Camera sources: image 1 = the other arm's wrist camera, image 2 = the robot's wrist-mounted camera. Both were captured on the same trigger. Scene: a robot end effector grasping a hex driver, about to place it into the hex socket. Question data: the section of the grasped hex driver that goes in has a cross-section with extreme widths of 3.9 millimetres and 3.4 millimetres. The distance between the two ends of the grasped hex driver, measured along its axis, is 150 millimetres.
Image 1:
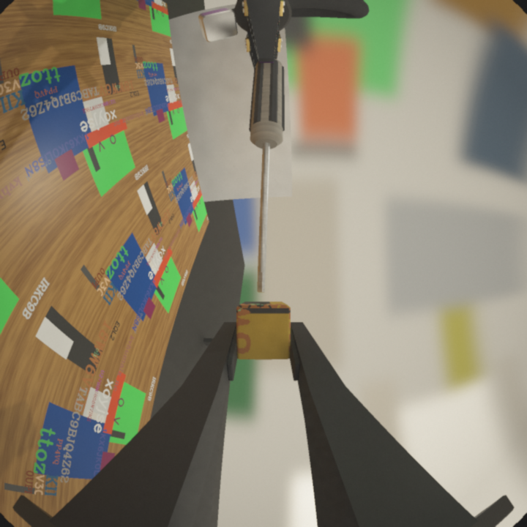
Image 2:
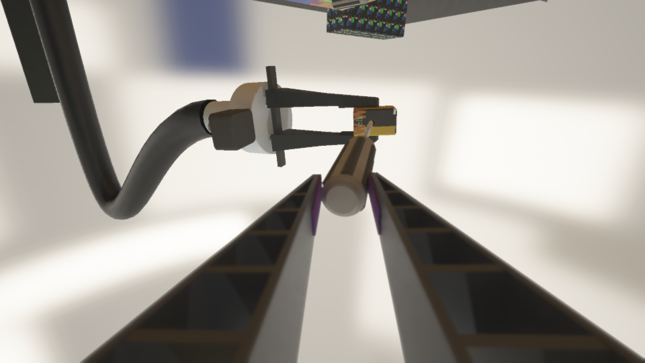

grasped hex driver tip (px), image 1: (260, 292)
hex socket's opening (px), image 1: (263, 303)
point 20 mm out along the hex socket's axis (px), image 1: (263, 263)
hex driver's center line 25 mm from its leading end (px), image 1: (262, 241)
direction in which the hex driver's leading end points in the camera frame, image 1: [-0.04, 1.00, 0.00]
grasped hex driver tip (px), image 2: (371, 122)
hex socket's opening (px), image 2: (372, 122)
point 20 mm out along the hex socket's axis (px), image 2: (373, 126)
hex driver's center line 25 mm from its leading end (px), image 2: (368, 128)
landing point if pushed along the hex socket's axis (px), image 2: (370, 121)
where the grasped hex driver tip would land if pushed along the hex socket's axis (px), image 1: (260, 303)
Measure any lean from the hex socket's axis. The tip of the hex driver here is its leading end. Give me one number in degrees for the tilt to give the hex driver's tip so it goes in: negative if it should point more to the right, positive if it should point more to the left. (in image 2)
+7°
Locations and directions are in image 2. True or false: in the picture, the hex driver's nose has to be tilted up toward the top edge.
False
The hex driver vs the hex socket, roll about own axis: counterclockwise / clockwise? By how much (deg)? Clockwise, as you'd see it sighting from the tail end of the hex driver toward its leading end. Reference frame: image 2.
Unclear from this view: somewhere between 22° clockwise and 30° counterclockwise. I'd look again from closer, or from another side.
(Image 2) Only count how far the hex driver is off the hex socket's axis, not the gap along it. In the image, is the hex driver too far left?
Yes
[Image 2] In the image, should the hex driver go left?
No
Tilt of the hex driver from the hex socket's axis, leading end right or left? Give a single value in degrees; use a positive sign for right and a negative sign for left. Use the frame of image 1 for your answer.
-2
